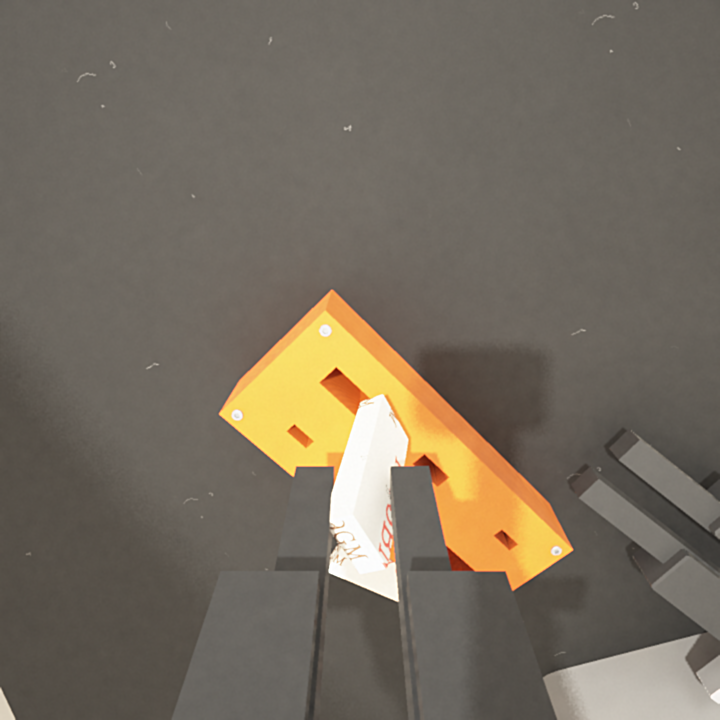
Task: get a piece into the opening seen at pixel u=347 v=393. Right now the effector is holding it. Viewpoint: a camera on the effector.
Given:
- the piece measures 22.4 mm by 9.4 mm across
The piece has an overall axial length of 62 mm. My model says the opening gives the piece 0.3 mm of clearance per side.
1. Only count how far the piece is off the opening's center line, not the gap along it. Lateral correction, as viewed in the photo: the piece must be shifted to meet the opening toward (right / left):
Left

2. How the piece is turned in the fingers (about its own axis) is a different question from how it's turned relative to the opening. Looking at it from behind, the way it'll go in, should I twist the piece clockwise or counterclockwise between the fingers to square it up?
clockwise

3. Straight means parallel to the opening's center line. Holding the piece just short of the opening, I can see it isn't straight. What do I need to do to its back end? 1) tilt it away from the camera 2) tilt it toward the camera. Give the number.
2

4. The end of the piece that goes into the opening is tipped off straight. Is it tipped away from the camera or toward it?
toward

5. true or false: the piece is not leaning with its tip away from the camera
true

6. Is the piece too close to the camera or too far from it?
Too far

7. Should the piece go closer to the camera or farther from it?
Closer

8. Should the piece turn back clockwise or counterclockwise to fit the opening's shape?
counterclockwise

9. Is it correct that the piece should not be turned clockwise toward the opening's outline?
Yes

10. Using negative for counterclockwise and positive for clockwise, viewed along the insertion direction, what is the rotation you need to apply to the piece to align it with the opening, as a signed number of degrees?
-18.0°

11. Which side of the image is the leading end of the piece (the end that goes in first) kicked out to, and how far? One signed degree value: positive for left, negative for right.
-8.6°

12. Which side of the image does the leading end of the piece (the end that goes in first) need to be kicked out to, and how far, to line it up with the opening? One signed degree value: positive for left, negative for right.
8.6°

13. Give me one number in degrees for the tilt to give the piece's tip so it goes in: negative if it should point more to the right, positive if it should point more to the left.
+8.6°
